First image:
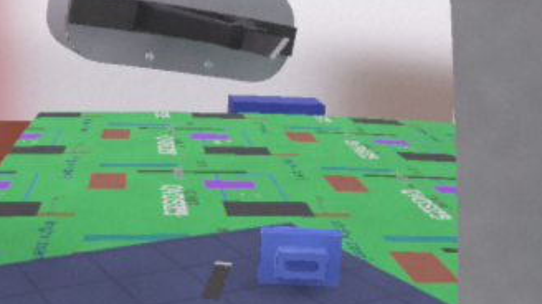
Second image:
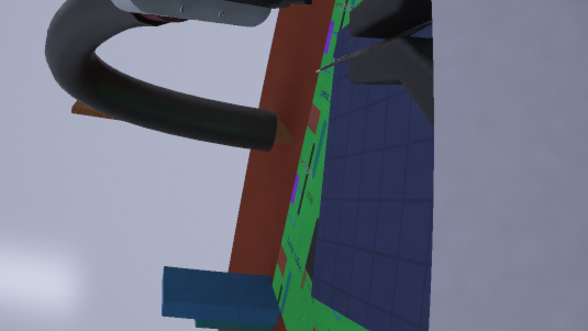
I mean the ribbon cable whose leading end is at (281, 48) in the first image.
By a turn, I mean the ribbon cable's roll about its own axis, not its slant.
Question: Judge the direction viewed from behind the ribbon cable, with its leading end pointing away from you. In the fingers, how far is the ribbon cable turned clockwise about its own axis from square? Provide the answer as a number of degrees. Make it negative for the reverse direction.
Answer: -29

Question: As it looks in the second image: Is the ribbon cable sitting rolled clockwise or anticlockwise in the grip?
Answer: anticlockwise
